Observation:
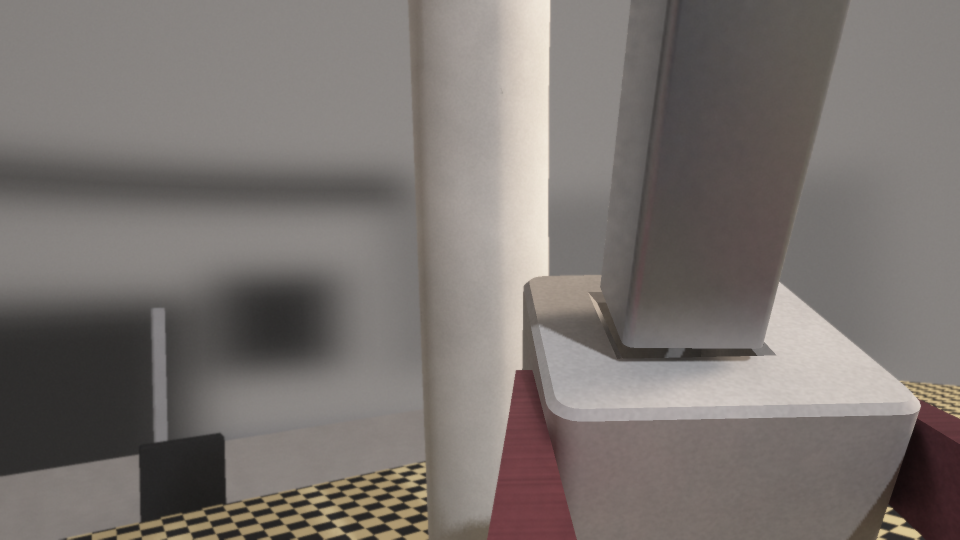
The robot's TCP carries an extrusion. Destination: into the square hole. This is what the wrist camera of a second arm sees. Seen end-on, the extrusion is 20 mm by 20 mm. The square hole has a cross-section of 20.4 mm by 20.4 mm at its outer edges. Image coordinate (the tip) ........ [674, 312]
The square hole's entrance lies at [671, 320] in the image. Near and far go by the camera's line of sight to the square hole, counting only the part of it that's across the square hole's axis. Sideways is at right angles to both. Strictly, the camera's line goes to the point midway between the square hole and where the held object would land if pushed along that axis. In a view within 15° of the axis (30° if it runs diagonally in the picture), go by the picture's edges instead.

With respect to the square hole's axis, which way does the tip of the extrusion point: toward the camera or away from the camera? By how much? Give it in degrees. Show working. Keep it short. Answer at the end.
Tip at [674, 312]
30 mm back along its center line: [708, 117]
If it were straight, that would be at [699, 115]
The difference has a component of 1.3 px toward the camera
At about 1.04 px/mm, that's 1.3 / 1.04 = 1.2 mm
Its tail end leans asin(1.2 / 30) = 2° that way, so its tip points away from the camera
=> 2° away

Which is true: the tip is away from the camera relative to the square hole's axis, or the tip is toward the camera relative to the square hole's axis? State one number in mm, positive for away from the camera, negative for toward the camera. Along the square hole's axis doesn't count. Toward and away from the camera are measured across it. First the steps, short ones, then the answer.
Tip at [674, 312], square hole at [671, 320]
Gap along the axis ≈ 3.4 mm
Pushed straight in, it lands at [671, 331]
Its miss has a component of 11.6 px toward the camera
Scale that way ≈ 2.8 px/mm
Offset = 11.6 / 2.8 = 4.1 mm
=> -4.1

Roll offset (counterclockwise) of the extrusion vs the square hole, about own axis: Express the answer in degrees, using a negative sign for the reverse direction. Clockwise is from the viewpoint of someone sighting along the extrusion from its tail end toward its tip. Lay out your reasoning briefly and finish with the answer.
Across its tip, its midline runs from [609, 312] to [738, 313]
Matched to the square hole, that would run from [610, 312] to [738, 312]
So it's rolled about 1° clockwise
=> -1

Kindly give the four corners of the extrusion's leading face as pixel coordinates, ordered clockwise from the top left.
[598, 283], [715, 284], [766, 348], [623, 347]

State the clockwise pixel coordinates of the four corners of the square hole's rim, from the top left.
[597, 295], [710, 292], [762, 350], [624, 353]

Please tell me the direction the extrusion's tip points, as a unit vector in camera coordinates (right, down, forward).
[0.00, 0.90, 0.44]

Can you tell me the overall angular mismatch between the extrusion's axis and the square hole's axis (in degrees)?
3
